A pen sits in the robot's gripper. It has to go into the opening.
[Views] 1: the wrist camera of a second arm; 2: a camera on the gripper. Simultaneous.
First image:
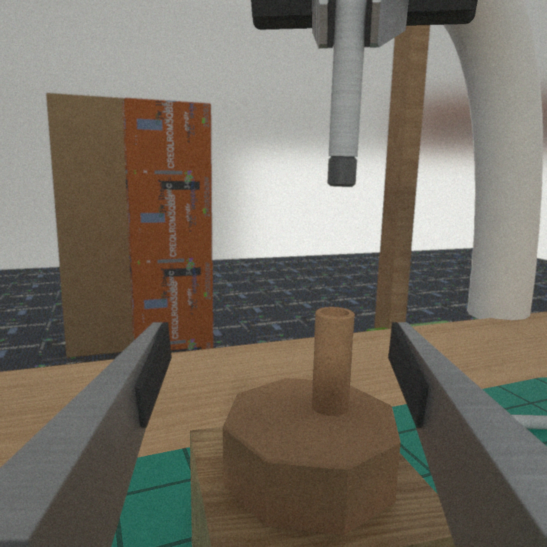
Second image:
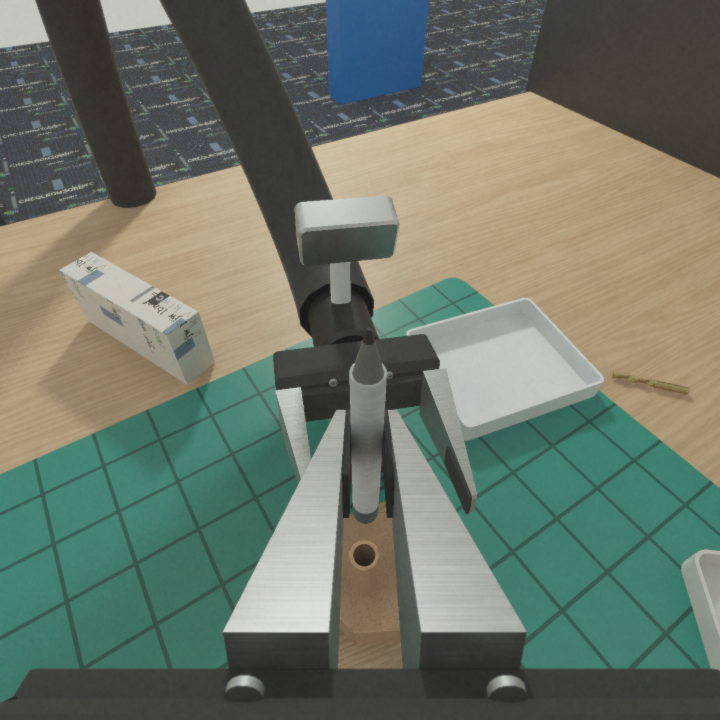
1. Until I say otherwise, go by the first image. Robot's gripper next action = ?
It's lined up and straight, so push it straight in.
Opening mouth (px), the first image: (334, 312)
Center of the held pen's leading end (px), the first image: (341, 186)
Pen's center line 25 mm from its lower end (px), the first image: (345, 105)
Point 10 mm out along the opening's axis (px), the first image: (336, 284)
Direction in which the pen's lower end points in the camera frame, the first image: [-0.03, 0.98, 0.21]
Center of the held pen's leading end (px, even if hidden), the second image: (365, 512)
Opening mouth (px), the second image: (364, 555)
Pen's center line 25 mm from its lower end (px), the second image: (366, 480)
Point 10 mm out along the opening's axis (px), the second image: (364, 546)
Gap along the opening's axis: 42.7 mm
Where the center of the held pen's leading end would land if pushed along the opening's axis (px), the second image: (364, 554)
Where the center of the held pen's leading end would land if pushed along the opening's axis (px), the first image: (335, 312)
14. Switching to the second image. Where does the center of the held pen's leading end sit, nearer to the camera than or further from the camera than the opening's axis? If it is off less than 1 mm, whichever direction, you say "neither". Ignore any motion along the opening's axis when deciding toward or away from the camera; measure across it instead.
neither
